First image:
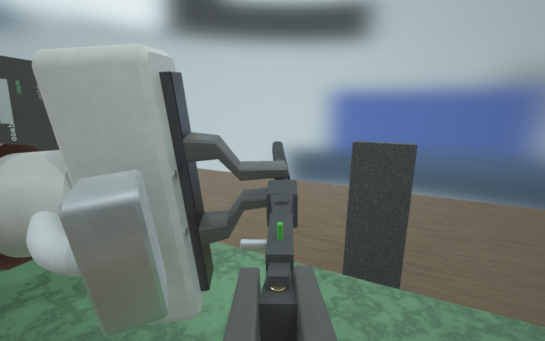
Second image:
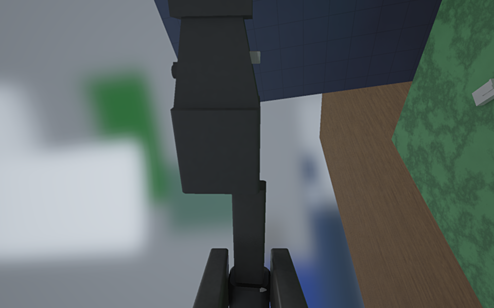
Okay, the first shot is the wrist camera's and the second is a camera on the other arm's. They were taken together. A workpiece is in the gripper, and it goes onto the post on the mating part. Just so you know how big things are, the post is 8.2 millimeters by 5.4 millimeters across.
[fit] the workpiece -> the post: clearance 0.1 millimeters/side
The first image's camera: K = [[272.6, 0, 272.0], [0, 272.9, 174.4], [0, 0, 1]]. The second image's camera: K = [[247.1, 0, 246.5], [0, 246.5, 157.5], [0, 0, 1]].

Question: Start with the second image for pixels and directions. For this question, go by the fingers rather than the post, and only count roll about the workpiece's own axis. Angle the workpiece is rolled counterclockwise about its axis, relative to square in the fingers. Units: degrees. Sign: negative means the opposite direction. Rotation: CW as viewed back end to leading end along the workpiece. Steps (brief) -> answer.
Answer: Across its leading end, its midline runs from (189, 178) to (259, 178)
Square in the fingers, that would run from (189, 178) to (259, 178)
So it's rolled about 0°
=> 0
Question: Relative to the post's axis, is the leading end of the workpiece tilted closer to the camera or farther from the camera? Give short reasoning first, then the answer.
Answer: If it were straight, the workpiece would be seen about 64° from end-on
It's seen about 60° from end-on
Its back end leans 64 - 60 = 4° closer to the camera, so its leading end points farther from the camera
=> farther
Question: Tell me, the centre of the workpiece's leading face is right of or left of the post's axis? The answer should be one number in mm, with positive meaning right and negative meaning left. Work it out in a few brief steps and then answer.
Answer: Leading end at (224, 178), post at (249, 184)
Gap along the axis ≈ 2.3 mm
Pushed straight on, it lands at (224, 187)
Its miss has a component of 24.7 px left
Scale that way ≈ 4.19 px/mm
Offset = 24.7 / 4.19 = 5.9 mm
=> -5.9
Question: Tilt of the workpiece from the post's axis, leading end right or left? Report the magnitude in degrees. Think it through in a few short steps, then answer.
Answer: Leading end at (224, 178)
30 mm back along its center line: (215, 35)
If it were straight, that would be at (217, 35)
The difference has a component of 1.7 px left
At about 5.42 px/mm, that's 1.7 / 5.42 = 0.3 mm
Its back end leans asin(0.3 / 30) = 1° that way, so its leading end points right
=> 1 degree right
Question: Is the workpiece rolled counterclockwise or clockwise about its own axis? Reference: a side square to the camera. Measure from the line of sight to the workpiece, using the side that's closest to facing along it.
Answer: clockwise
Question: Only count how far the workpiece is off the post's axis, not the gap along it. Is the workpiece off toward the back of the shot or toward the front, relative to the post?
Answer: Toward the front
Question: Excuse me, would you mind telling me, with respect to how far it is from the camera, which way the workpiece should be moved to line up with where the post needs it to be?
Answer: Farther from the camera
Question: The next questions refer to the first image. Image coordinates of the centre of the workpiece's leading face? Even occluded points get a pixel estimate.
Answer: (282, 195)
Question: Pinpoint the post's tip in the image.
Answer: (285, 203)
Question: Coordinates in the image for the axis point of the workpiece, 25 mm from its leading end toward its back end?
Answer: (281, 219)
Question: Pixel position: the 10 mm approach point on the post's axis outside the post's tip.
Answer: (286, 212)
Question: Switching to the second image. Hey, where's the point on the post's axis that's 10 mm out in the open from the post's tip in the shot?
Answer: (249, 145)
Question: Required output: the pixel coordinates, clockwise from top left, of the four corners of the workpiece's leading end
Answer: (195, 165), (259, 165), (259, 195), (181, 194)
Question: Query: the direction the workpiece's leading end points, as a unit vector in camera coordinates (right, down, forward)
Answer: [0.01, 0.90, 0.43]
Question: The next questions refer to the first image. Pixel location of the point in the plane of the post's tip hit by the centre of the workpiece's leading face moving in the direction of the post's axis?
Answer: (282, 193)
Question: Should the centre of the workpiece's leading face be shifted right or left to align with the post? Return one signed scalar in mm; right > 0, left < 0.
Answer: 0.8
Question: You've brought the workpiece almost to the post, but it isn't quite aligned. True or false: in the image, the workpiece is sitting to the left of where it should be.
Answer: True
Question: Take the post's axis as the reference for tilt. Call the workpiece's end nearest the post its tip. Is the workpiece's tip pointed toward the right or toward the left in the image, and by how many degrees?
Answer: Toward the right, 4°
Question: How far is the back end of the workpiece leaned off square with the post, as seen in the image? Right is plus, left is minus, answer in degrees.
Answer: -4°
